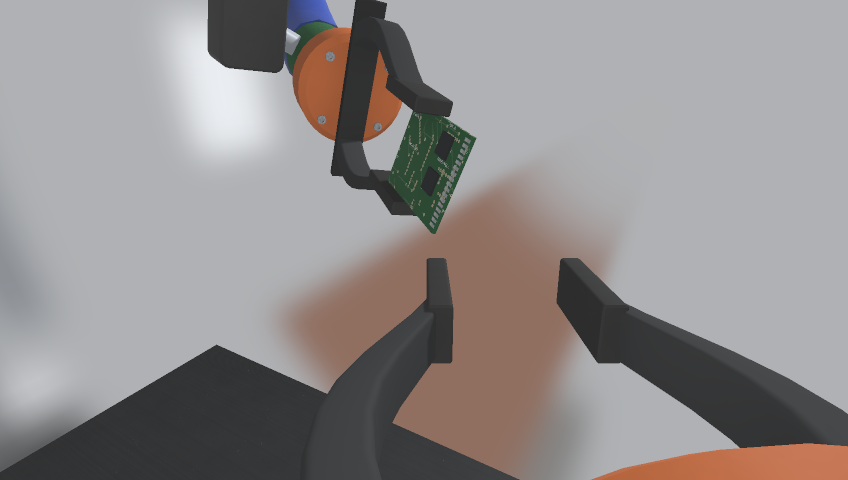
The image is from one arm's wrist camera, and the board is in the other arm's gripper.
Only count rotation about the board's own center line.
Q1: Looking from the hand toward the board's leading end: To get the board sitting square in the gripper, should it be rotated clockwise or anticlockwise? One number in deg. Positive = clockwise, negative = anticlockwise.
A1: 9

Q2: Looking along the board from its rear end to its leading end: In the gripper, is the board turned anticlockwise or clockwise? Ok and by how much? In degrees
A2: 9° anticlockwise

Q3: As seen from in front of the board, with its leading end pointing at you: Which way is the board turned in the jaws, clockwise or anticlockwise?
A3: Clockwise
